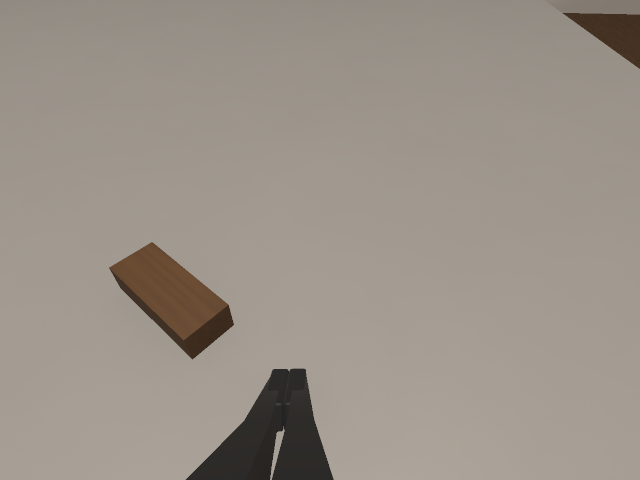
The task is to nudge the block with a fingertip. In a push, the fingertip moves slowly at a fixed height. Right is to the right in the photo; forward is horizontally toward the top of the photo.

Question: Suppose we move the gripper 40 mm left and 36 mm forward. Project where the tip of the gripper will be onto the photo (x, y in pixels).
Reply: (204, 302)

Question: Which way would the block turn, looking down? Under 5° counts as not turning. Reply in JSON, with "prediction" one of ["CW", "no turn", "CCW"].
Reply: {"prediction": "CCW"}

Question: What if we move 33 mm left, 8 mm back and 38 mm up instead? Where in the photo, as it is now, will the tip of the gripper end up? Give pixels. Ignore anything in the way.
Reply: (167, 346)

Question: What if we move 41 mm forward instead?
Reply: (294, 293)
